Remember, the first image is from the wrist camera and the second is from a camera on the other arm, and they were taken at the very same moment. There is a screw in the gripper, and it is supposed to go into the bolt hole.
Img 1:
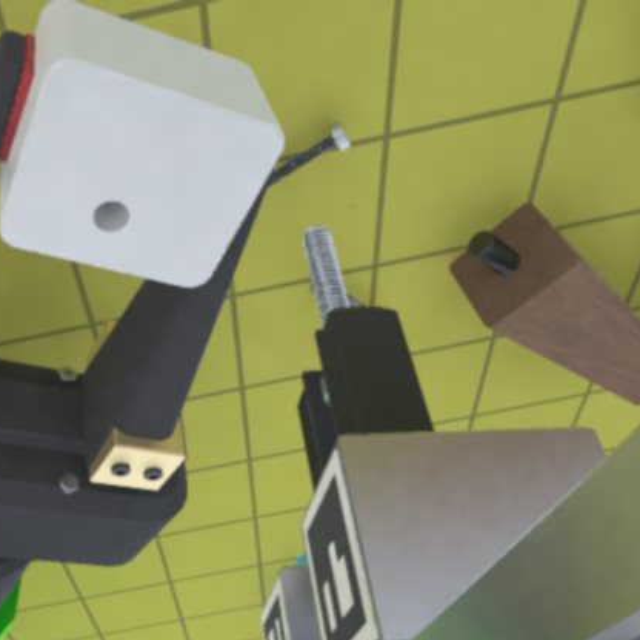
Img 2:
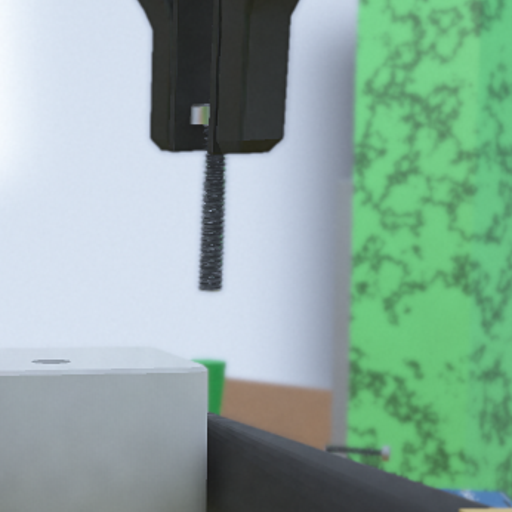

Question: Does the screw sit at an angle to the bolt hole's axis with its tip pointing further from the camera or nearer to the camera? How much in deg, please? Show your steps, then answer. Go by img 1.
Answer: If it were straight, the screw would be seen about 41° from end-on
It's seen about 47° from end-on
Its tail end leans 47 - 41 = 6° further from the camera, so its tip points nearer to the camera
Answer: Nearer, 6°
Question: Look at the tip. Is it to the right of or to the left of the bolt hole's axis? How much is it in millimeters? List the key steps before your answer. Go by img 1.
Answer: Tip at [316, 234], bolt hole at [111, 216]
Gap along the axis ≈ 9.3 mm
Pushed straight in, it lands at [298, 198]
Its miss has a component of 184.8 px to the right
Scale that way ≈ 6.71 px/mm
Offset = 184.8 / 6.71 = 27.5 mm
Answer: Right, 27.5 mm
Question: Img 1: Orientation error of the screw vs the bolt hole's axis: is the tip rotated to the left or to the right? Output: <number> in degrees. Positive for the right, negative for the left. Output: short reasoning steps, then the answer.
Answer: Tip at [316, 234]
10 mm back along its center line: [329, 287]
If it were straight, that would be at [336, 279]
The difference has a component of 8.8 px to the left
At about 7.66 px/mm, that's 8.8 / 7.66 = 1.1 mm
Its tail end leans asin(1.1 / 10) = 6° that way, so its tip points to the right
Answer: 6
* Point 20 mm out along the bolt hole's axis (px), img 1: [125, 305]
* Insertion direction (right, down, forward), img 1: [-0.11, -0.72, 0.68]
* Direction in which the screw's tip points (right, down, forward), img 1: [-0.04, -0.82, 0.58]
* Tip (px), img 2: [209, 289]
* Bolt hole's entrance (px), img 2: [51, 361]
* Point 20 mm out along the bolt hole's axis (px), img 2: [50, 218]
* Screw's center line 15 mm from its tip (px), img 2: [214, 191]
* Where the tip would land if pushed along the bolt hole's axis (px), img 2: [209, 350]
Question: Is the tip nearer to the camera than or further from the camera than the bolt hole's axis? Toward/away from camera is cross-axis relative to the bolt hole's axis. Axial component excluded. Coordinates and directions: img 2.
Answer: Further
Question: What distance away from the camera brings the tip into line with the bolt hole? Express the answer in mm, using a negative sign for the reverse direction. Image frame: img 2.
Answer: -17.3
